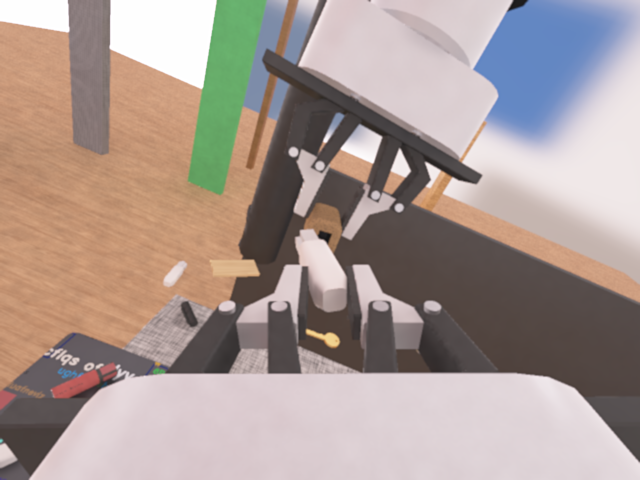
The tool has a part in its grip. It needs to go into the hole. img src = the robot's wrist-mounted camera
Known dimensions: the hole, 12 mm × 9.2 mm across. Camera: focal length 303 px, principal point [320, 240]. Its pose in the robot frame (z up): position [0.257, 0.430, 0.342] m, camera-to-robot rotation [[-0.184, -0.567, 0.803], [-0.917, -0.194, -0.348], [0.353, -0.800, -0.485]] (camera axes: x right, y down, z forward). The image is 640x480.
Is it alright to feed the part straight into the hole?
No. Swing the part's rear end 13° to the left and 3° away from the viewer, pivoting on its tip. Twist it 18° clockwise, as seen from its rear end. Move the part 8.1 mm to the right and 4.8 mm away from the viewer. Then guide it straight in.
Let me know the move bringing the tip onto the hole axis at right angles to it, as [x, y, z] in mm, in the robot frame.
[-2.2, -9.0, -2.0]
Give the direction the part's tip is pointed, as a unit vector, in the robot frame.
[0.98, -0.02, -0.19]
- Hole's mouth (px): [322, 241]
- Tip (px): [306, 240]
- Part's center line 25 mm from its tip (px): [317, 264]
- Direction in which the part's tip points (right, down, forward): [-0.23, -0.41, 0.88]
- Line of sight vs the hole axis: 27°
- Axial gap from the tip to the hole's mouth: 8.6 mm
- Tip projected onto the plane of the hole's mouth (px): [307, 232]
